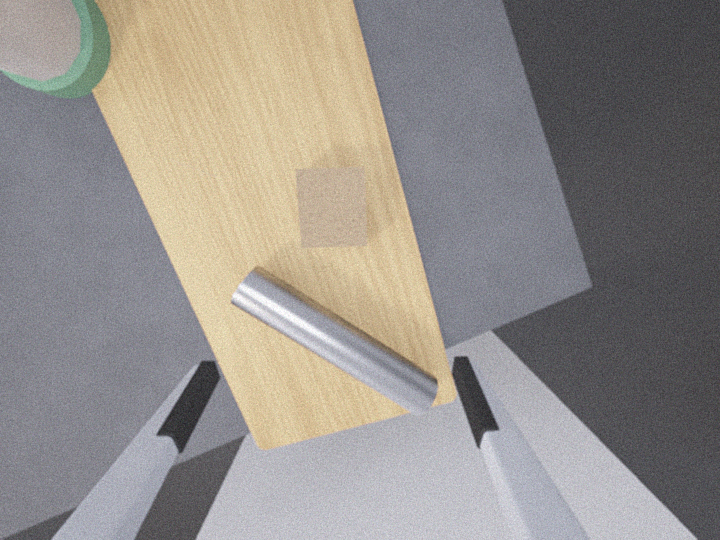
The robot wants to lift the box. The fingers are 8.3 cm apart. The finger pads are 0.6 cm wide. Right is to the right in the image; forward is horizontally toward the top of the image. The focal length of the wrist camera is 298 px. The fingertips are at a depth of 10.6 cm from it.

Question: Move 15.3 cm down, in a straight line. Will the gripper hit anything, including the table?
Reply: No

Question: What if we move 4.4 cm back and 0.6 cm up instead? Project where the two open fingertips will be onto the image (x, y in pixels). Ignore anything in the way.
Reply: (224, 483) and (448, 480)

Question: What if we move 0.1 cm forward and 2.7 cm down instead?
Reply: (246, 332) and (433, 328)
